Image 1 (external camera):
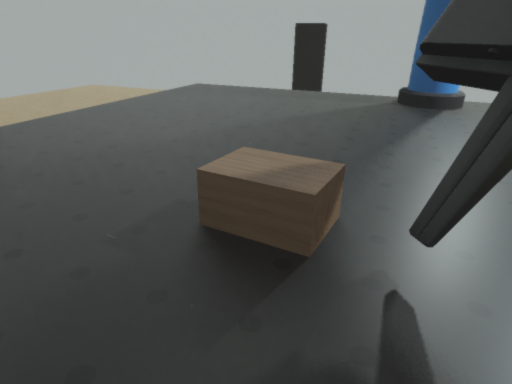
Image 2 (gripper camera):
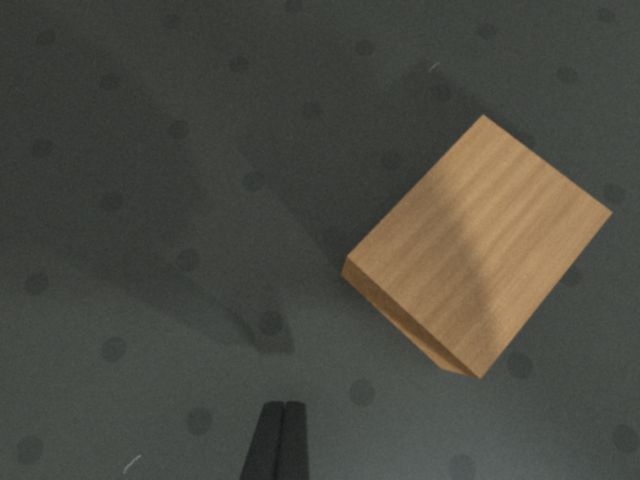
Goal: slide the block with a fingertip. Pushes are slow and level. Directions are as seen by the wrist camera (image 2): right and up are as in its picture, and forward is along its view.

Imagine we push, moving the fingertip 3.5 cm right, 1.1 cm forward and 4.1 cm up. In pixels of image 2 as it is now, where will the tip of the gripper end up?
(398, 262)

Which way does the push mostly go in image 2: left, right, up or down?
up

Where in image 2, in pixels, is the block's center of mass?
(461, 247)

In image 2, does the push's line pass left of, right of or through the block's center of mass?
Left of it

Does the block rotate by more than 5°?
Yes
